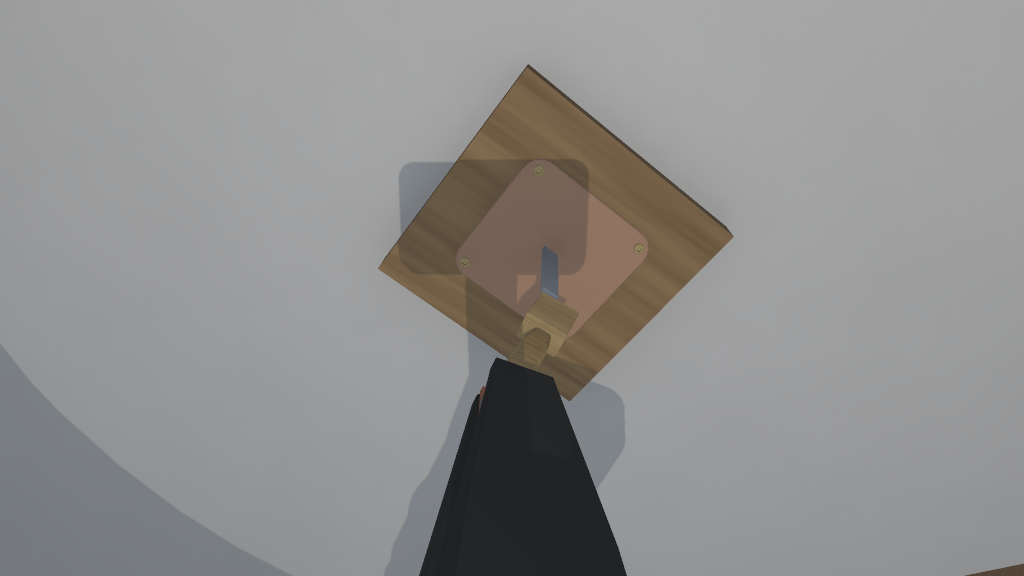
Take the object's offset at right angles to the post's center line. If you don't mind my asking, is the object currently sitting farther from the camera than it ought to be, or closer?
farther

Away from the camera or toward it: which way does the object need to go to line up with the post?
toward

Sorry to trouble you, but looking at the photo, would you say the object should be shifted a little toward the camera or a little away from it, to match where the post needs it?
toward

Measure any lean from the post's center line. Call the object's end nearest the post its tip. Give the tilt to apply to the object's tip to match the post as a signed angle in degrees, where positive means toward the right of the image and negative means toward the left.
-15°

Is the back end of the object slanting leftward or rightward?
It slants leftward.

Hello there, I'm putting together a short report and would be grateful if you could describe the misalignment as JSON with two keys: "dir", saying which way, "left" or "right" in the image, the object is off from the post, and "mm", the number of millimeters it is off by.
{"dir": "right", "mm": 2.0}

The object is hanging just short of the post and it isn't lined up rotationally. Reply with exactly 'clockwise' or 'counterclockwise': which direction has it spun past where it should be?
counterclockwise

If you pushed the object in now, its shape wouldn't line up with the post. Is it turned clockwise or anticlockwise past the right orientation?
It's turned anticlockwise past it.

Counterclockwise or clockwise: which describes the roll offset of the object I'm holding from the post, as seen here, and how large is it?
Counterclockwise, 14°.
